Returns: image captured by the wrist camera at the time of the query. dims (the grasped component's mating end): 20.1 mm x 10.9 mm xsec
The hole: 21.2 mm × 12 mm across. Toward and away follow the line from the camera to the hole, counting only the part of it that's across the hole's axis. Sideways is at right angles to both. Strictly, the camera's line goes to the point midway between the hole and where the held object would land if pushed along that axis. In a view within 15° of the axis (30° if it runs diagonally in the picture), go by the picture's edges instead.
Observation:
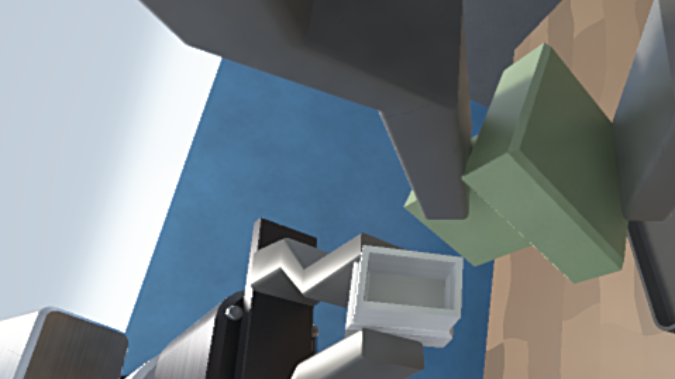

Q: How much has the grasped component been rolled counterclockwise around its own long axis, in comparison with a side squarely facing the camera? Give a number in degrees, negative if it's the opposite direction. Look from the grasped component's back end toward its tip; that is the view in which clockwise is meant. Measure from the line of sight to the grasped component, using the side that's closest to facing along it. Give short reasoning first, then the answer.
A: Across its tip, its midline runs from (413, 191) to (476, 245)
Square to the camera, that would run from (426, 179) to (465, 259)
So it's rolled about 32° counterclockwise
Answer: 32
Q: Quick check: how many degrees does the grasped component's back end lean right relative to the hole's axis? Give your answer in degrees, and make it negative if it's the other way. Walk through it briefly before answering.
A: Tip at (446, 219)
30 mm back along its center line: (563, 162)
If it were straight, that would be at (486, 136)
The difference has a component of 84.0 px right
At about 6.19 px/mm, that's 84.0 / 6.19 = 13.6 mm
Its back end leans asin(13.6 / 30) = 27° that way, so its tip points left
Answer: 27
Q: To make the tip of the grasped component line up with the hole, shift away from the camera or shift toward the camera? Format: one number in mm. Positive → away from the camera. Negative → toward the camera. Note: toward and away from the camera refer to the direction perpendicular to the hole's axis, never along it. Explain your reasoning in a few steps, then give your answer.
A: Tip at (446, 219), hole at (411, 281)
Gap along the axis ≈ 20.7 mm
Pushed straight in, it lands at (428, 256)
Its miss has a component of 29.5 px away from the camera
Scale that way ≈ 3.87 px/mm
Offset = 29.5 / 3.87 = 7.6 mm
Answer: -7.6
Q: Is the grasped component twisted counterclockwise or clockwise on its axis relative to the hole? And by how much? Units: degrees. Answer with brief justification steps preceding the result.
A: Across its tip, its midline runs from (413, 191) to (476, 245)
Matched to the hole, that would run from (410, 204) to (478, 233)
So it's rolled about 19° clockwise
Answer: 19° clockwise
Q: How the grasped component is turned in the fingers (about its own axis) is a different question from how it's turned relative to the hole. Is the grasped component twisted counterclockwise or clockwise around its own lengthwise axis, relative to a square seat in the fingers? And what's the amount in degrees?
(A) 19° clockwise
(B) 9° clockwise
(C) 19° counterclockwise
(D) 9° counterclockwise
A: A
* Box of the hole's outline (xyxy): [363, 252, 456, 309]
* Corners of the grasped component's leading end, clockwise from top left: (421, 175), (481, 229), (470, 262), (405, 208)
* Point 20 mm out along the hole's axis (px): (426, 248)
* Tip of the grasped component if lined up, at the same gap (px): (426, 247)
